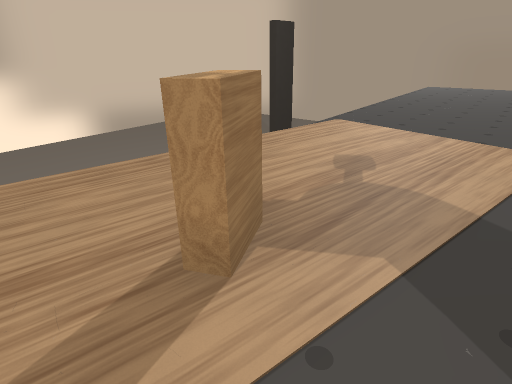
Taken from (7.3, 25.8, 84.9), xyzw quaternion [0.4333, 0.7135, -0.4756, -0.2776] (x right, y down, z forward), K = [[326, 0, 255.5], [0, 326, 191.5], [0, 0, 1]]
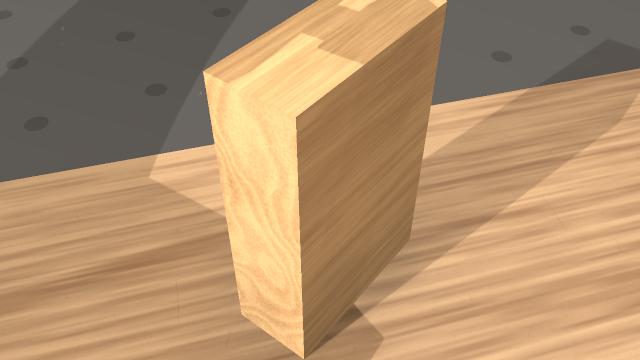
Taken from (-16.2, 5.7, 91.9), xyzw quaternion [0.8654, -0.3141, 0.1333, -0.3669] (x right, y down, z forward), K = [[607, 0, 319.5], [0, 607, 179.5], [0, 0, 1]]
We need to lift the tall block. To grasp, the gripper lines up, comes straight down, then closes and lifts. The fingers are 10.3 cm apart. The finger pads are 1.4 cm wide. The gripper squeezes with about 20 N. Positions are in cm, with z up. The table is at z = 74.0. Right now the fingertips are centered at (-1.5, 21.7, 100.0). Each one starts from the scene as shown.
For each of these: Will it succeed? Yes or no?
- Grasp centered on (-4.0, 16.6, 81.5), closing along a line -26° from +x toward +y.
No
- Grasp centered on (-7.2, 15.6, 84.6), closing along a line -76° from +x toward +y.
No
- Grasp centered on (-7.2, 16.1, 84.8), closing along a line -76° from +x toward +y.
No
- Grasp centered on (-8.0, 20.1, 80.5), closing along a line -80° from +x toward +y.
No
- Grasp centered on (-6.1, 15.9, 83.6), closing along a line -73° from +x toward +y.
Yes
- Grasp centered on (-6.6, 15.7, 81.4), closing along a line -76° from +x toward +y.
Yes
